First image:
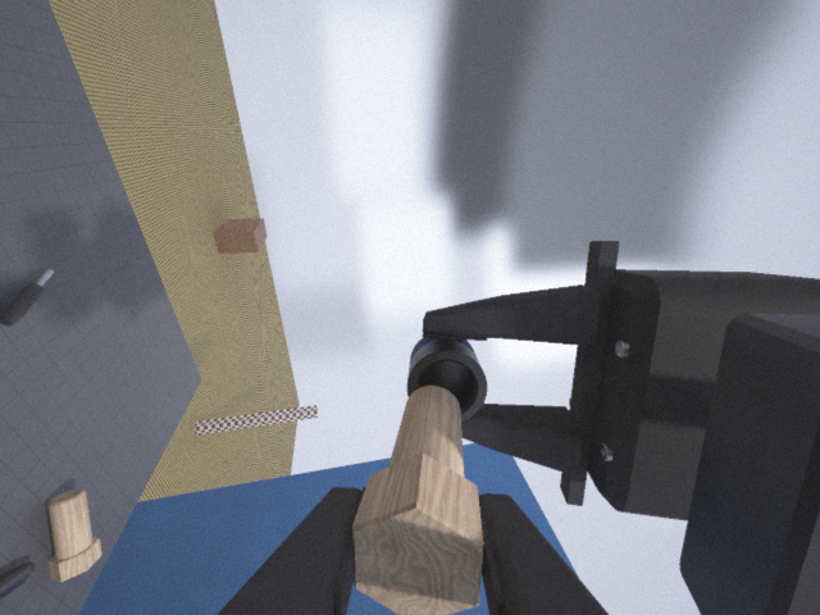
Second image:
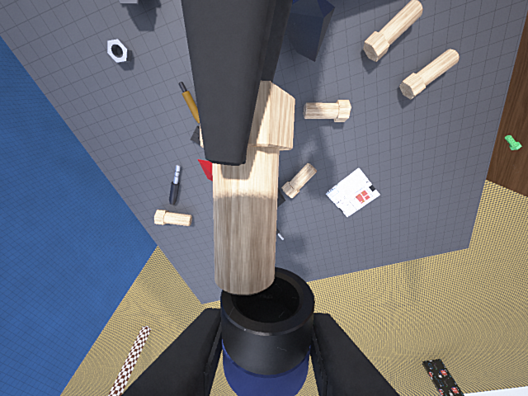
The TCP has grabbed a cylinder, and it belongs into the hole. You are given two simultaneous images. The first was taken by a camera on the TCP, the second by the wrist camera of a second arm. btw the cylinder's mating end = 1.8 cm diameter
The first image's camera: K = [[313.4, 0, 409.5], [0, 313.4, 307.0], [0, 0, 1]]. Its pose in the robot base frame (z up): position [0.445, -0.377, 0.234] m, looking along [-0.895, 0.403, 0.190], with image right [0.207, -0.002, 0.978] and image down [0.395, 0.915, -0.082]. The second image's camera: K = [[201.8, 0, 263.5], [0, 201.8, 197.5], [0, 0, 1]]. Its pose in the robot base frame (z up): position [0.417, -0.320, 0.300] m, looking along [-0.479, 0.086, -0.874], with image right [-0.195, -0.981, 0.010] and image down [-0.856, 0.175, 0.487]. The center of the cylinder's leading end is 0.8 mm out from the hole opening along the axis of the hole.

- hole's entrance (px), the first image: (446, 389)
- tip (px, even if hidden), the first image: (432, 409)
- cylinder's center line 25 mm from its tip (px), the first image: (427, 460)
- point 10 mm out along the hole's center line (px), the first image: (449, 404)
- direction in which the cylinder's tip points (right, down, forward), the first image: [0.13, -0.20, 0.97]
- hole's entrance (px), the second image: (267, 292)
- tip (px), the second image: (244, 278)
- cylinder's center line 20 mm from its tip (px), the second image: (245, 215)
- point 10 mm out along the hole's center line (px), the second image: (268, 261)
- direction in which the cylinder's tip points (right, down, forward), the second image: [-0.03, 0.98, 0.18]
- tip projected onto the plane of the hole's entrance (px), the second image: (244, 281)
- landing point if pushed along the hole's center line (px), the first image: (432, 408)

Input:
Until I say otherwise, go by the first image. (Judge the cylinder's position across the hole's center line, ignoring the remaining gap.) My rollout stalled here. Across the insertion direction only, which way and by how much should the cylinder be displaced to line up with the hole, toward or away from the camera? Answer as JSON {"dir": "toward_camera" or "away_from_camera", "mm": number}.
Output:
{"dir": "toward_camera", "mm": 6}

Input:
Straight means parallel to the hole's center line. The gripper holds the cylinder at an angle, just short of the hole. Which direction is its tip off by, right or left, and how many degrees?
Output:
Right, 5 degrees

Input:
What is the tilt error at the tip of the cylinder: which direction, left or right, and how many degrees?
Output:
Right, 5°

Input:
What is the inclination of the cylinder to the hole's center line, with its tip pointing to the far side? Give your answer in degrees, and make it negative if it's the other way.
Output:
1

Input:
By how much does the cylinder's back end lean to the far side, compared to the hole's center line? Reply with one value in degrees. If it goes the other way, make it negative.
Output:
-1
